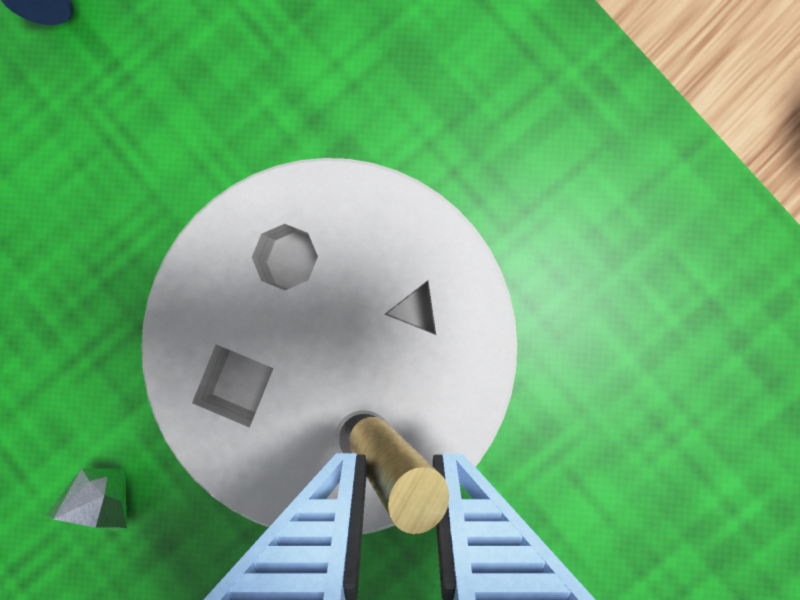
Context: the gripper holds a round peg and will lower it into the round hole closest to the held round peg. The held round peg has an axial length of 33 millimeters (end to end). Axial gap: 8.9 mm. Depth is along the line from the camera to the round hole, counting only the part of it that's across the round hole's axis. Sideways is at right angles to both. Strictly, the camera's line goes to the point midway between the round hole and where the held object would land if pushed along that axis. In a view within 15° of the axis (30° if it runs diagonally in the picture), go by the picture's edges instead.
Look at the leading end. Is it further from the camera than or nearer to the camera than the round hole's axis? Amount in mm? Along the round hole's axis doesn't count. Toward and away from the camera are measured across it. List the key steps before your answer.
Leading end at (371, 439), round hole at (363, 440)
Gap along the axis ≈ 8.9 mm
Pushed straight in, it lands at (374, 428)
Its miss has a component of 15.6 px nearer to the camera
Scale that way ≈ 3.78 px/mm
Offset = 15.6 / 3.78 = 4.1 mm
Answer: 4.1 mm nearer
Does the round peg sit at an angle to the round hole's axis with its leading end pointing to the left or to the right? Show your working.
Leading end at (371, 439)
30 mm back along its center line: (412, 491)
If it were straight, that would be at (351, 496)
The difference has a component of 56.9 px to the right
At about 5.86 px/mm, that's 56.9 / 5.86 = 9.7 mm
Its tail end leans asin(9.7 / 30) = 19° that way, so its leading end points to the left
Answer: left
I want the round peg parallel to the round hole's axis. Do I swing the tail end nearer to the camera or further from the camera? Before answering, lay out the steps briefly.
Leading end at (371, 439)
30 mm back along its center line: (412, 491)
If it were straight, that would be at (351, 496)
The difference has a component of 21.4 px nearer to the camera
At about 5.86 px/mm, that's 21.4 / 5.86 = 3.7 mm
Its tail end leans asin(3.7 / 30) = 7° that way, so its leading end points further from the camera
Answer: further
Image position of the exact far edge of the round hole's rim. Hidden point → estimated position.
(354, 465)
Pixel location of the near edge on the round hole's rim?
(372, 416)
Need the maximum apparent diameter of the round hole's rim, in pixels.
52
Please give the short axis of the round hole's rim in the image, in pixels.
51
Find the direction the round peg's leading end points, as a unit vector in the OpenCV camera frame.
[-0.31, 0.03, 0.95]
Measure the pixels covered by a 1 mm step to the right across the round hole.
3.8
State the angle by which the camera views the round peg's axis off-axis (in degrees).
22
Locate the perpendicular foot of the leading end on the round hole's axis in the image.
(359, 452)
